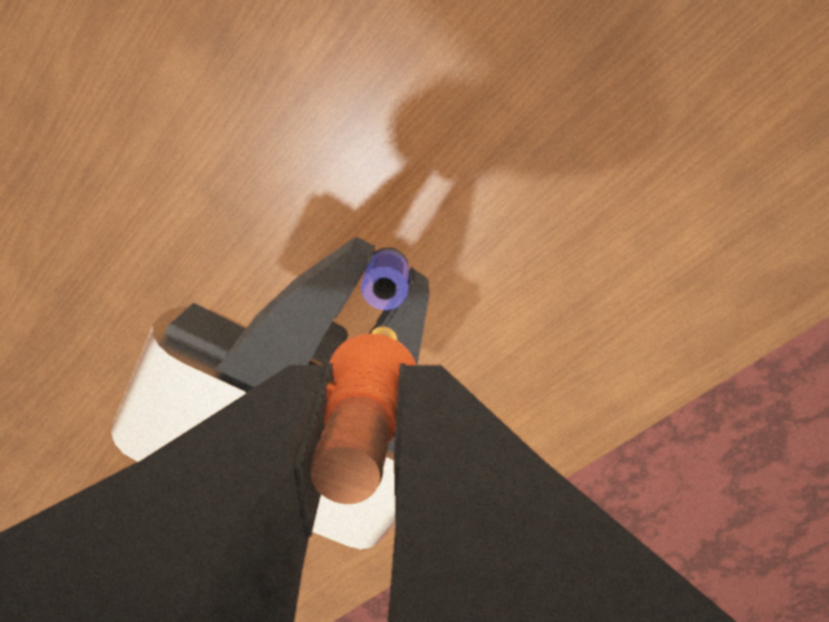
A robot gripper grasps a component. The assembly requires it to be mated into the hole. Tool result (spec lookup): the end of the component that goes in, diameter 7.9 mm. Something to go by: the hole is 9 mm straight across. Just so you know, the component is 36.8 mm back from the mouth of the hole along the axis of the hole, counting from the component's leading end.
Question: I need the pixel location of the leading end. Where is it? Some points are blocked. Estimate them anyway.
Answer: (383, 339)
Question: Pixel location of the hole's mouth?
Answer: (384, 288)
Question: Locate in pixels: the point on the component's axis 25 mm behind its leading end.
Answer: (372, 378)
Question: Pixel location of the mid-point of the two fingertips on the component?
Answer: (367, 393)
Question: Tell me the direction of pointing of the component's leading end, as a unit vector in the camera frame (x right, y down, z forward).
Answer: [0.04, -0.31, 0.95]
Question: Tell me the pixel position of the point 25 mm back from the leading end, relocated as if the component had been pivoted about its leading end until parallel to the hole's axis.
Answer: (376, 391)
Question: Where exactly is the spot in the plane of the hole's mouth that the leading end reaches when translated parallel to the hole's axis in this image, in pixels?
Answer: (390, 288)
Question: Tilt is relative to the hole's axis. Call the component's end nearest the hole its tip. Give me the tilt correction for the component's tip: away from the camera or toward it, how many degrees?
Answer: Toward the camera, 8°
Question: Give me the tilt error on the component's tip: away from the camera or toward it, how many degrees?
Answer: Away from the camera, 8°
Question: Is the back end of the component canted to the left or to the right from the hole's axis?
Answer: left
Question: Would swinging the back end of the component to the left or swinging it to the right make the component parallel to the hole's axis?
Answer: right
